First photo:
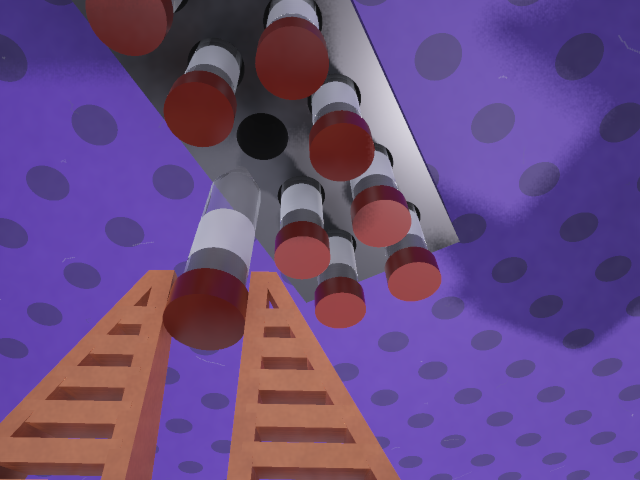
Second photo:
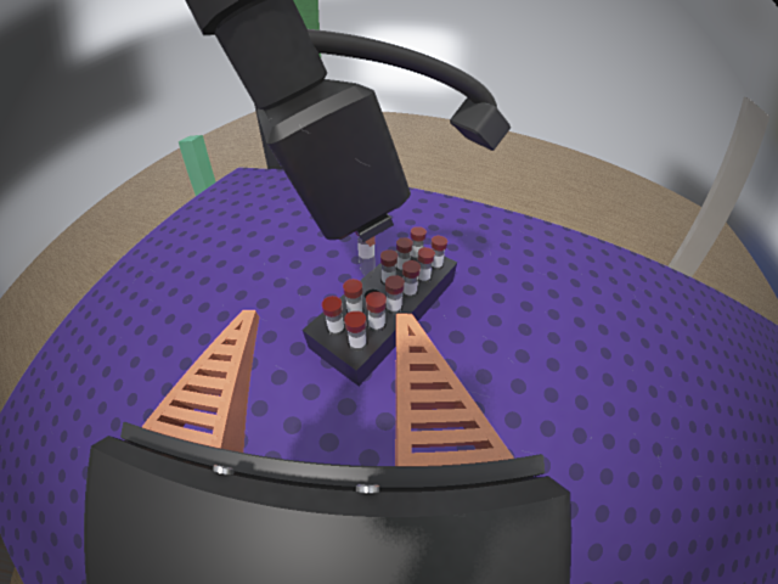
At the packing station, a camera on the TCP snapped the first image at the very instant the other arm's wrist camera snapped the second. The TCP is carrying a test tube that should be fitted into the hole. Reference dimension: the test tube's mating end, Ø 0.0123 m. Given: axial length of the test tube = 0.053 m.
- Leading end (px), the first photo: (241, 171)
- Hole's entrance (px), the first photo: (262, 137)
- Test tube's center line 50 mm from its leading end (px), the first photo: (207, 311)
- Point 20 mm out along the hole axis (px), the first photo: (258, 173)
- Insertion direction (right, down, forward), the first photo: [-0.03, -0.62, 0.78]
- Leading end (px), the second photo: (368, 278)
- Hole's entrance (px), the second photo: (372, 295)
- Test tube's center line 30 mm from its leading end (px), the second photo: (366, 249)
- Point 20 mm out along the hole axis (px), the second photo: (372, 278)
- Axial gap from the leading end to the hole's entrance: 16 mm
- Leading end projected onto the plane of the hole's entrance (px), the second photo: (369, 292)
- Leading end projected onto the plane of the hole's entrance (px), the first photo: (246, 142)

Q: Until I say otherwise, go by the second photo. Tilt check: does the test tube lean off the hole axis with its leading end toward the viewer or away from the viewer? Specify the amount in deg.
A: Toward, 2°

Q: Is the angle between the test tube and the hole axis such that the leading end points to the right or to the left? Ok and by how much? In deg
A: Right, 1°

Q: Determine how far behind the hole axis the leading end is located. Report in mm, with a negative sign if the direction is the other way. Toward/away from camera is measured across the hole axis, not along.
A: 4

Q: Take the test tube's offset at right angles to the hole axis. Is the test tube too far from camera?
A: Yes

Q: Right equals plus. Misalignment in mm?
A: -3 mm

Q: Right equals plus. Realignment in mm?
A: 3 mm
